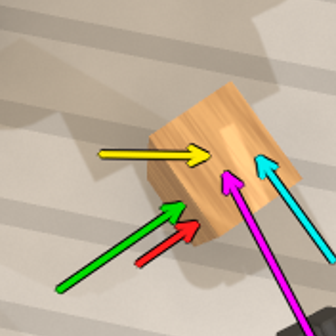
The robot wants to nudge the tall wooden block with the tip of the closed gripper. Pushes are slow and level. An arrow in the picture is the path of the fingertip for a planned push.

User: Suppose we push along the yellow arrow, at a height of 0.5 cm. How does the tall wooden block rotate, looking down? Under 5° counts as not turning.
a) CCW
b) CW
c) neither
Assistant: b
